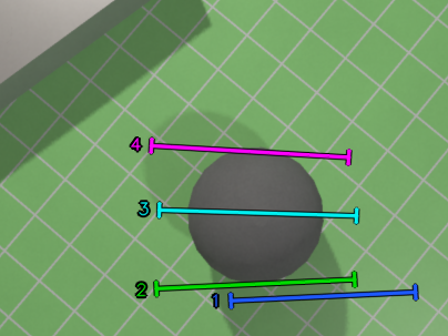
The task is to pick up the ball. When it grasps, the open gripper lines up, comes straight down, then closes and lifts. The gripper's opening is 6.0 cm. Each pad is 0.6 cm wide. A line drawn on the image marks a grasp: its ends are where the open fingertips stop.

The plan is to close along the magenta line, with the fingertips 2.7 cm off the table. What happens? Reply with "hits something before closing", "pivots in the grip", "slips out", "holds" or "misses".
slips out
